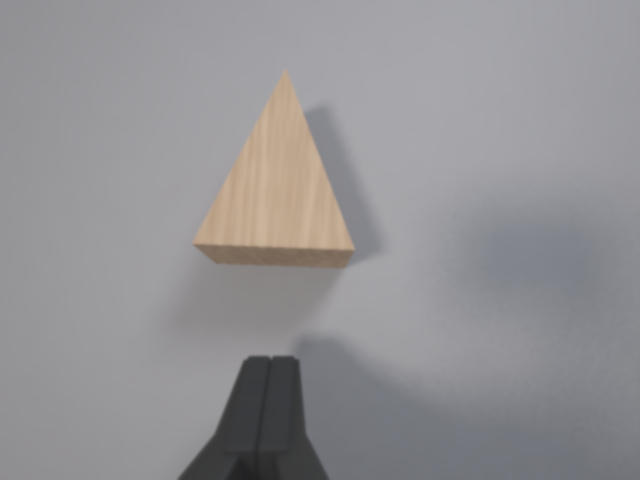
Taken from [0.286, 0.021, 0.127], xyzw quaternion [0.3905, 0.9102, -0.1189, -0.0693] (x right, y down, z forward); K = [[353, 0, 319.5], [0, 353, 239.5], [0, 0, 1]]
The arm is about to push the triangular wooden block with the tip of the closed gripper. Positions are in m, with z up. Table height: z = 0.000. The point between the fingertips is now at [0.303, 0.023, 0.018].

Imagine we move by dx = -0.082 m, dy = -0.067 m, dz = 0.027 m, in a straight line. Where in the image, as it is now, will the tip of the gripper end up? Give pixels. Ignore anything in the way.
[302, 15]

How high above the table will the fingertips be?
0.045 m

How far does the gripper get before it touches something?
About 0.042 m

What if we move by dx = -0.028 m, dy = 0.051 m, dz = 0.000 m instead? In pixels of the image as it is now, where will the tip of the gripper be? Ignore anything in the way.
[474, 447]
